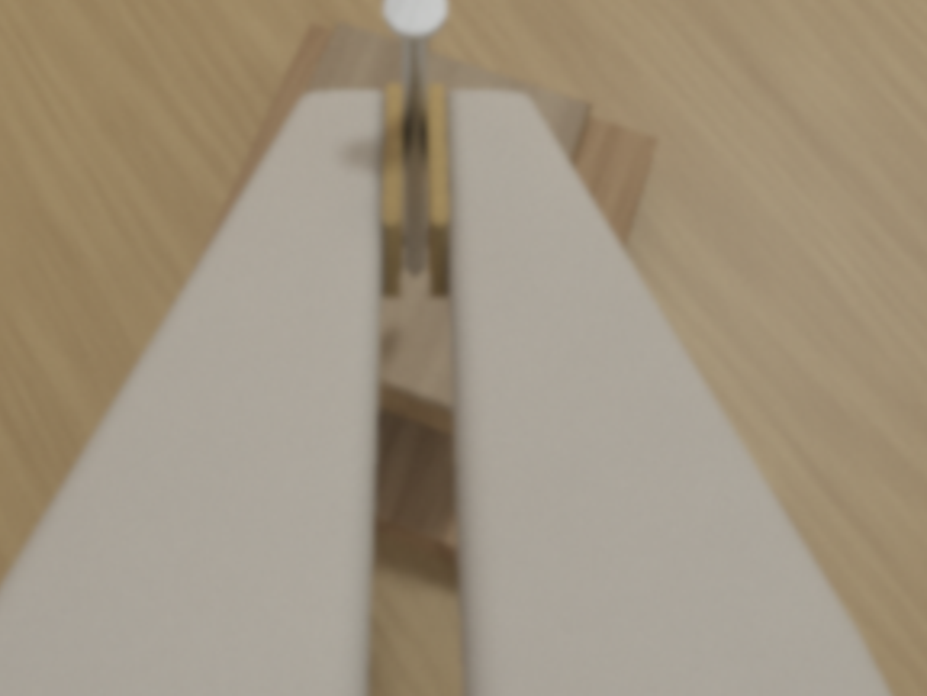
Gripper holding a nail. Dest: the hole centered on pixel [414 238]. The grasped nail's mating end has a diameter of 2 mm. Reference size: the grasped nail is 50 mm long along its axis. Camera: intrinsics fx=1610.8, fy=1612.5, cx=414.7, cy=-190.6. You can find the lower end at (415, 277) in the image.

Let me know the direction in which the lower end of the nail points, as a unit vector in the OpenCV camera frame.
[0.00, 0.61, 0.79]
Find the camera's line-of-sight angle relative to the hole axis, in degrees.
23
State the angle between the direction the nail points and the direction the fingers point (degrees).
57
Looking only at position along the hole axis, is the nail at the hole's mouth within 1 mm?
No
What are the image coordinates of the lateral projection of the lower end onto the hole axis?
(414, 212)
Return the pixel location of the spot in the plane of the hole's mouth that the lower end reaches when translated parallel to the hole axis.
(415, 302)
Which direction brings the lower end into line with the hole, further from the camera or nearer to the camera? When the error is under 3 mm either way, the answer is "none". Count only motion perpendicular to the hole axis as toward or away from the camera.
Further
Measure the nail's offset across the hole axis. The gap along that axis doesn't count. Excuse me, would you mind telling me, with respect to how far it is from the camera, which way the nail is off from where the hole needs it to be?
Too near the camera
